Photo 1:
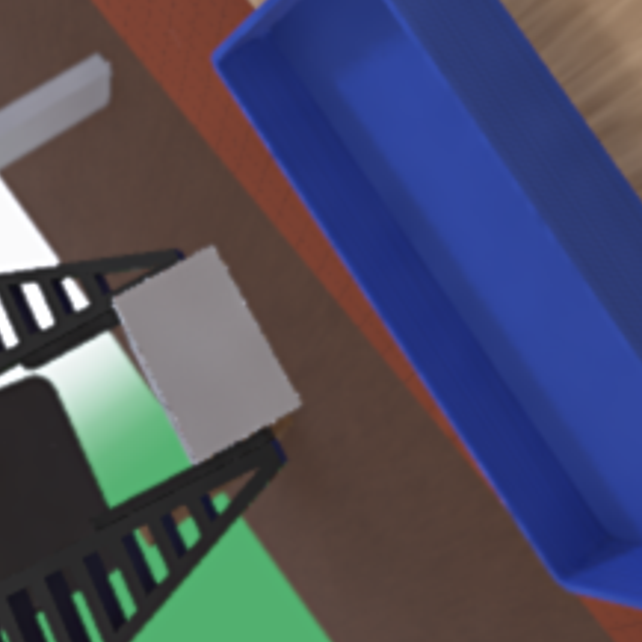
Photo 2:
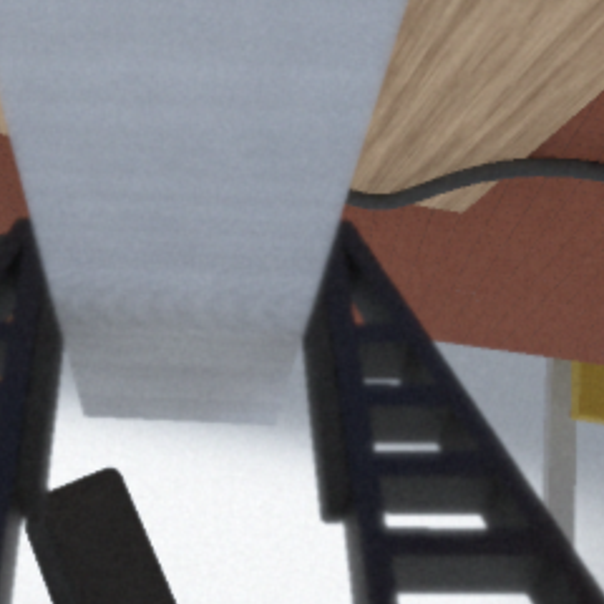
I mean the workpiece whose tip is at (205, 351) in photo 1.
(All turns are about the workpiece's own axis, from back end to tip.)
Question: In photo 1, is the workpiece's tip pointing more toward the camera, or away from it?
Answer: Toward
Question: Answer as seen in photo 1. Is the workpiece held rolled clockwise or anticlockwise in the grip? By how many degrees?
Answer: Anticlockwise, 2.0 degrees
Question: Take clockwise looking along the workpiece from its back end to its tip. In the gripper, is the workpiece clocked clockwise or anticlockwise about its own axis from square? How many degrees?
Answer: Clockwise, 2.0 degrees
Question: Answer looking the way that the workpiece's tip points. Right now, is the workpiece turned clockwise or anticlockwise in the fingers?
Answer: Clockwise
